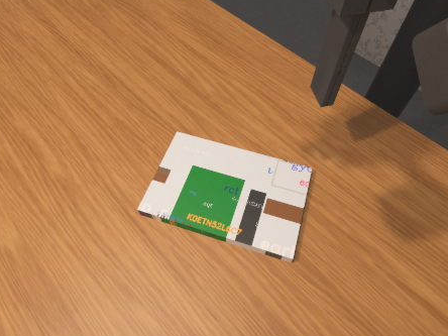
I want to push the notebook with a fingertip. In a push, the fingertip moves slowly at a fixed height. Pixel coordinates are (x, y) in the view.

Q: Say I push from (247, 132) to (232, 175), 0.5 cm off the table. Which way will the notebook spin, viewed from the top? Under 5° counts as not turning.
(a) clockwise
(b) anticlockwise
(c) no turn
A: c
